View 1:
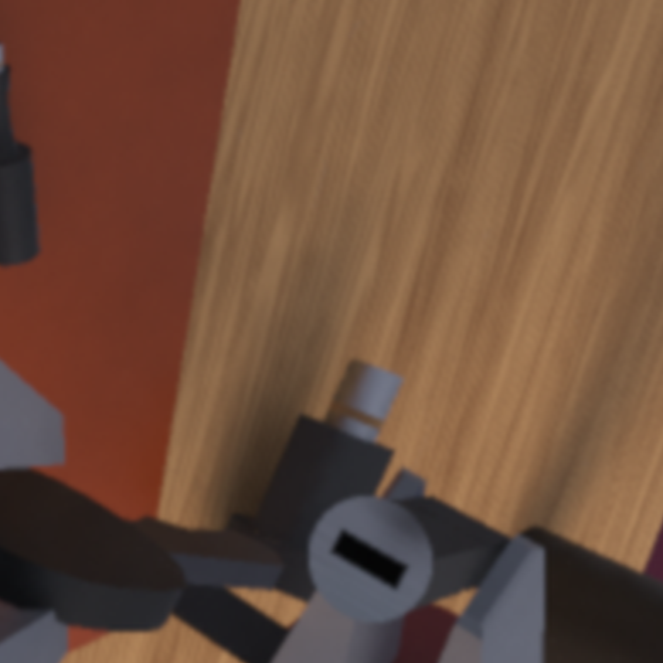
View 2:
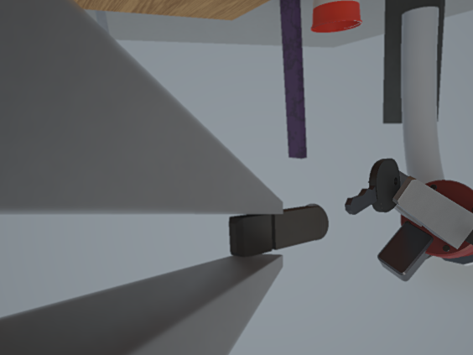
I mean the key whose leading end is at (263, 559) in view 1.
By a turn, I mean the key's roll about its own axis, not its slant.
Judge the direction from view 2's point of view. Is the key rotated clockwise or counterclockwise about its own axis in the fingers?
counterclockwise
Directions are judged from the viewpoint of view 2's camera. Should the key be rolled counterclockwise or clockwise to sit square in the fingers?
clockwise
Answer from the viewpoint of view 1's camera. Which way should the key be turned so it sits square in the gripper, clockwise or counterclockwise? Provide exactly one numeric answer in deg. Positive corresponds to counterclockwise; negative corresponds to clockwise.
27
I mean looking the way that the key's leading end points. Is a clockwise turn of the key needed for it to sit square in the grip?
no
